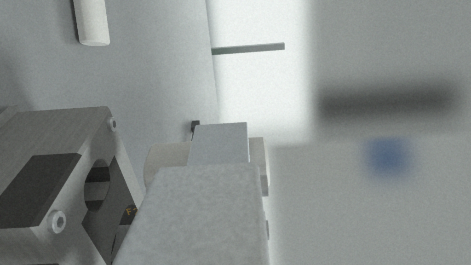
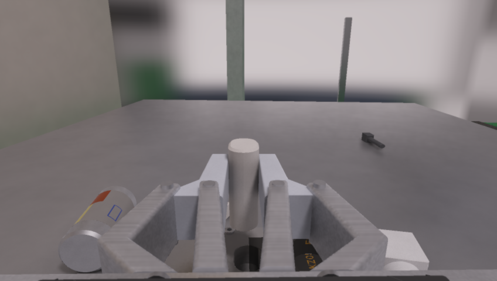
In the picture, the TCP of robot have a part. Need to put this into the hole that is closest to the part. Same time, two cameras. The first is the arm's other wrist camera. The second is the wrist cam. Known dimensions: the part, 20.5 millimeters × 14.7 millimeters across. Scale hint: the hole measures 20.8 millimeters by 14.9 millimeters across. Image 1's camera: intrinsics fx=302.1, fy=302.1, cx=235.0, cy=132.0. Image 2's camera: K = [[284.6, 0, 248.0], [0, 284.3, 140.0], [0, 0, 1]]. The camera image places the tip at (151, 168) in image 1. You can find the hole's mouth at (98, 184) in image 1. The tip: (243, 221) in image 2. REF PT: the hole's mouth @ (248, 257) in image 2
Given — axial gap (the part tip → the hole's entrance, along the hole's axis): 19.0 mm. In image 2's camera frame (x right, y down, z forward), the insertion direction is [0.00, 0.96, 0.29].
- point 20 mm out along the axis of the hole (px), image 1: (152, 181)
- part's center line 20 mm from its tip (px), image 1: (204, 165)
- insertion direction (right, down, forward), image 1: [-1.00, 0.06, 0.04]
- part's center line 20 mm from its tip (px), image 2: (243, 186)
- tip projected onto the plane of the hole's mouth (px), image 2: (243, 251)
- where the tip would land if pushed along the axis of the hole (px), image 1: (100, 171)
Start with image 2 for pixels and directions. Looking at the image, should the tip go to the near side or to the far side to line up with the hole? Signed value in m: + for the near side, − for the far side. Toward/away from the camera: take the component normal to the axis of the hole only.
0.0044
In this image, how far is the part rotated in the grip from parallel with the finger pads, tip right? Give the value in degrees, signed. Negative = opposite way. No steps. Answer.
0
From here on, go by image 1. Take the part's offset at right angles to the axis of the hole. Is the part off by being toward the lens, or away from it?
Away from the lens, 1.7 mm.
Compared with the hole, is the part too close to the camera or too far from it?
Too far
